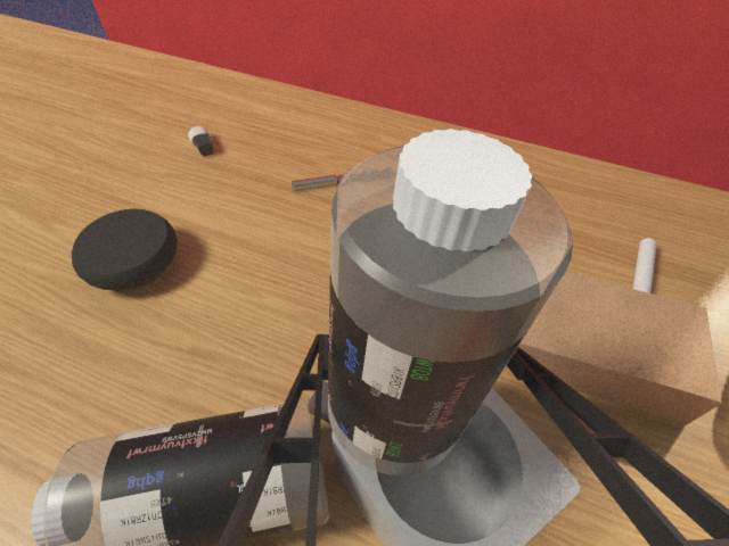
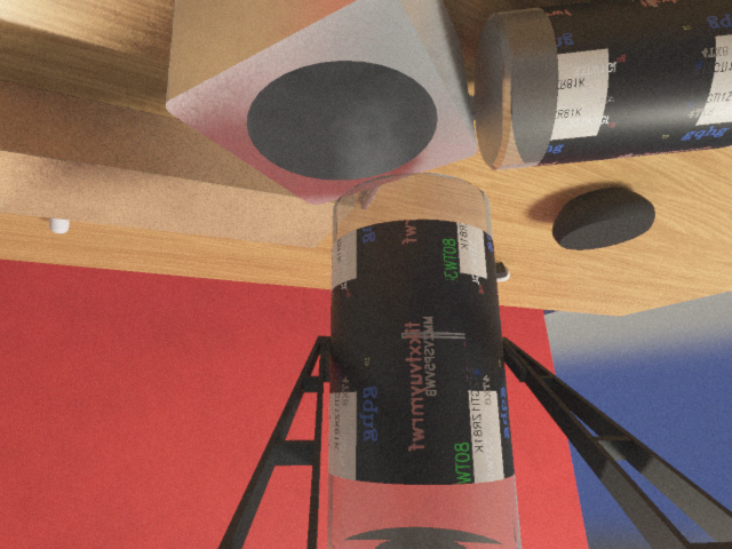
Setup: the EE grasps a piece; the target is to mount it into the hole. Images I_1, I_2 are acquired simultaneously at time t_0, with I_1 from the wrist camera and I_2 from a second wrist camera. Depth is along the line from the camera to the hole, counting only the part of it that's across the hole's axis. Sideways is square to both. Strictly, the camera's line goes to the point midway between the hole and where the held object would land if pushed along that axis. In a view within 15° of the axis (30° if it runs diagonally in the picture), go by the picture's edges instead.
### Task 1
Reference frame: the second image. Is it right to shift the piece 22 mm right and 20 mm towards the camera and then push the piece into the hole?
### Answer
Not yet. That move goes the wrong way. Swing the piece's rear end 3° right, pivoting on its leading end. Move the piece 22 mm left and 20 mm towards the camera. Then push it straight in.
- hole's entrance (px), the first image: (448, 458)
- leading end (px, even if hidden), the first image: (394, 406)
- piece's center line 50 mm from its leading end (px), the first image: (412, 346)
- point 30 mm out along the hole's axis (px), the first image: (460, 436)
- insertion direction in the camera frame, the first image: [-0.02, 0.63, 0.78]
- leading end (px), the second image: (409, 208)
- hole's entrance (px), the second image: (343, 132)
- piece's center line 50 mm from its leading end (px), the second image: (414, 341)
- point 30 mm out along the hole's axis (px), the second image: (347, 209)
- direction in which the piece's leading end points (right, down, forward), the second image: [-0.01, -0.96, 0.28]
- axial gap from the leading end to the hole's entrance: 22 mm
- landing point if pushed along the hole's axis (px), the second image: (404, 157)
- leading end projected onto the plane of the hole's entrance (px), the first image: (391, 424)

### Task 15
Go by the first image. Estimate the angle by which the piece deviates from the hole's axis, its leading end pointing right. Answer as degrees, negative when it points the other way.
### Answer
-2

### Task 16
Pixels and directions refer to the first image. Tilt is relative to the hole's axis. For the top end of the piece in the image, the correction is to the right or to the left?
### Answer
left
